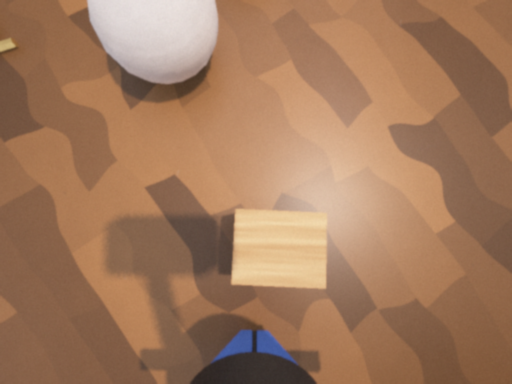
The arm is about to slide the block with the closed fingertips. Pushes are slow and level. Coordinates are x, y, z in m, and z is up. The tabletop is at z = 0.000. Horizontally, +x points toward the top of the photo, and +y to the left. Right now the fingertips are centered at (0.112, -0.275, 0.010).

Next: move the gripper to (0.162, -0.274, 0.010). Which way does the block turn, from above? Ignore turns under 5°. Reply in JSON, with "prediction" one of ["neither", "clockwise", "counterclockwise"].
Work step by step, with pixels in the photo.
The push goes from (254, 338) to (252, 257).
In the photo, it goes mostly up.
The center of mass is at (276, 244).
The push's line passes left of the center of mass.
Pushing up, left of the center of mass, turns it clockwise.
Answer: {"prediction": "clockwise"}
